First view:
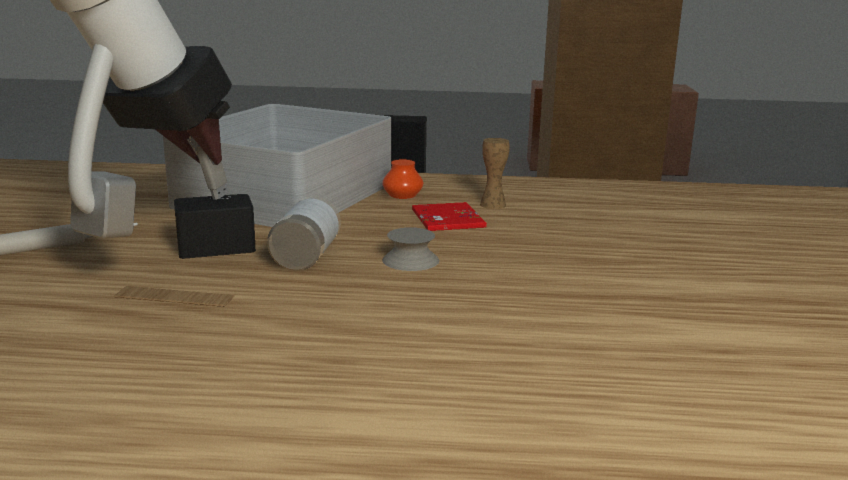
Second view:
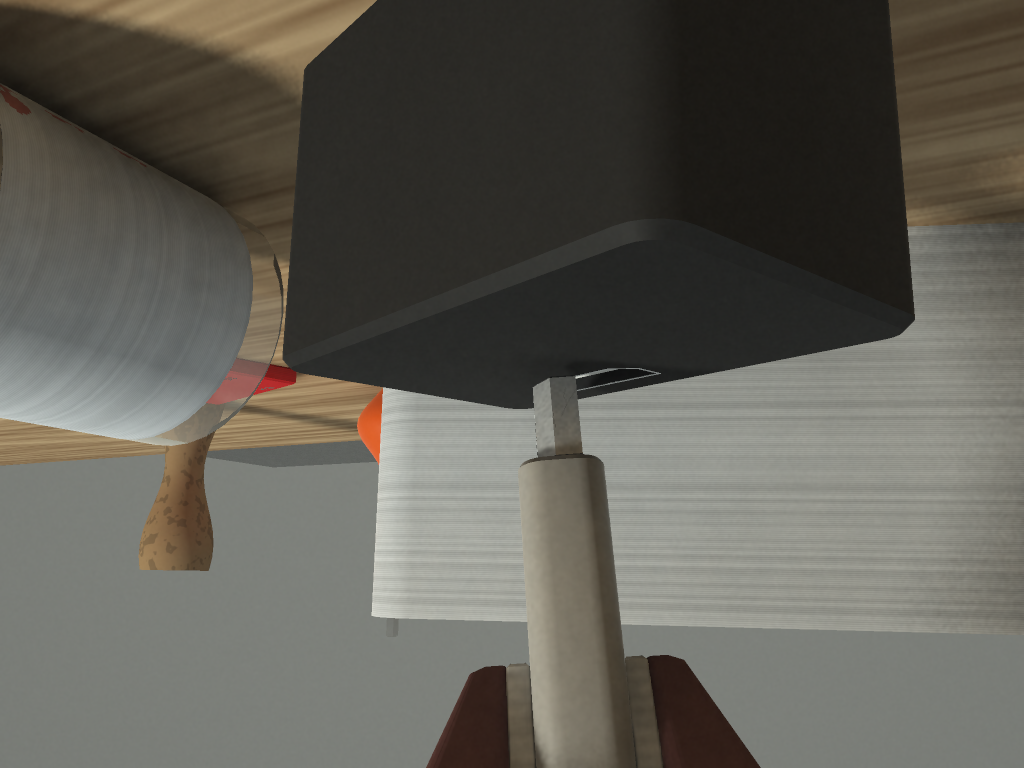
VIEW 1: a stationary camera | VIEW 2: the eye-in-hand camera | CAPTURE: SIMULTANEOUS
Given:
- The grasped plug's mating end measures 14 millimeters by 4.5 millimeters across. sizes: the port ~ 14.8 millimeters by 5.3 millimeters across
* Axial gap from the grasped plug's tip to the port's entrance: 3.5 mm
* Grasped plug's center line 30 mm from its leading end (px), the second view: (577, 685)
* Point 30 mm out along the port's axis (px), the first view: (218, 160)
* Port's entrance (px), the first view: (220, 197)
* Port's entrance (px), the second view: (593, 379)
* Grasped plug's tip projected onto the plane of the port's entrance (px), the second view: (554, 371)
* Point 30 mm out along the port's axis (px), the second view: (593, 647)
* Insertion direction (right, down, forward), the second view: [0.02, -0.98, 0.21]
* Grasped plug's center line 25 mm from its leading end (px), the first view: (212, 166)
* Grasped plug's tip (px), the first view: (221, 195)

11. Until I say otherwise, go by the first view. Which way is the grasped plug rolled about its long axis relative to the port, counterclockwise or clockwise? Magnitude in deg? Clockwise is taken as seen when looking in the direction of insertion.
Counterclockwise, 42°

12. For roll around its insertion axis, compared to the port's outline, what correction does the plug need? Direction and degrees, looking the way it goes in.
Clockwise 42°
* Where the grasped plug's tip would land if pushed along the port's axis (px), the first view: (221, 200)

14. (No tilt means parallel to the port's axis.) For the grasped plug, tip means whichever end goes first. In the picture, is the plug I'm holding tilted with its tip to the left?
No

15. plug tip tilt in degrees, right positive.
12

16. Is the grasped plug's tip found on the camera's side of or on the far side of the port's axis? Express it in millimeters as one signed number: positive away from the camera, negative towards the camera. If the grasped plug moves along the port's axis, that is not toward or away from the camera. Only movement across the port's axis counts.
-6.0

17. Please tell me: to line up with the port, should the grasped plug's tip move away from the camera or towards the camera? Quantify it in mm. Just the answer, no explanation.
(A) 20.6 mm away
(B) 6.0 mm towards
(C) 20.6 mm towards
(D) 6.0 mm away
D
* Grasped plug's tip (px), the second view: (553, 402)

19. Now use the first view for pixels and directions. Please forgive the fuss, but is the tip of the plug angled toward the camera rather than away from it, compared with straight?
No

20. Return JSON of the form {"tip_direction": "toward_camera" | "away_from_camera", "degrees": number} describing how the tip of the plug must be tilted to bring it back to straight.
{"tip_direction": "toward_camera", "degrees": 6}
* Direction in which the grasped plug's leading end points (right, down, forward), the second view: [-0.06, -0.91, 0.42]

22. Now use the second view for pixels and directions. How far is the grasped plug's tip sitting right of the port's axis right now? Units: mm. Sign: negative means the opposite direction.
-4.5

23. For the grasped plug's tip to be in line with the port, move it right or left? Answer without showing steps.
Right
